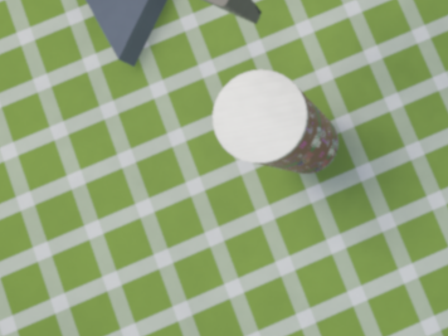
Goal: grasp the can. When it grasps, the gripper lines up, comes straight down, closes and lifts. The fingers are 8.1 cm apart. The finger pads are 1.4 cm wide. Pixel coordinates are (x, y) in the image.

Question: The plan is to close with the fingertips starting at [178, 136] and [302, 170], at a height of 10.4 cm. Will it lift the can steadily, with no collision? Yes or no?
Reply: No
